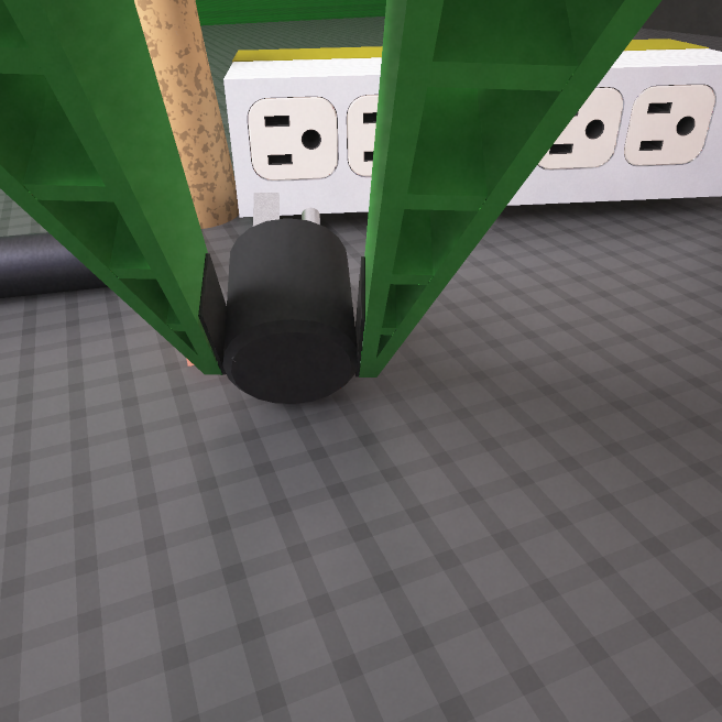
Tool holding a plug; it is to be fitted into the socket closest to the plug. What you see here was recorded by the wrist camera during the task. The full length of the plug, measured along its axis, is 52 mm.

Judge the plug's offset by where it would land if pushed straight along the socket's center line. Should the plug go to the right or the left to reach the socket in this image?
The right
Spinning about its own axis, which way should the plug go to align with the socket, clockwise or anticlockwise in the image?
It should go anticlockwise.
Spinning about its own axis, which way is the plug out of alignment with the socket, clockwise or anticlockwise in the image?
It's out clockwise.
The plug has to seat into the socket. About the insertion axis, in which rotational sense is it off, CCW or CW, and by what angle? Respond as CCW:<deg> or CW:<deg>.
CW:2
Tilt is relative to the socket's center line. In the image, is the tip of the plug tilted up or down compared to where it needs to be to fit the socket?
up
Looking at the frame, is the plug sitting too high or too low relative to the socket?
Too low
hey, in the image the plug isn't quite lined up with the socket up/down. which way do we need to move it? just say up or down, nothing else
up
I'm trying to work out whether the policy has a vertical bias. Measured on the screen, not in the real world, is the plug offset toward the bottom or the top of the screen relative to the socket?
Bottom
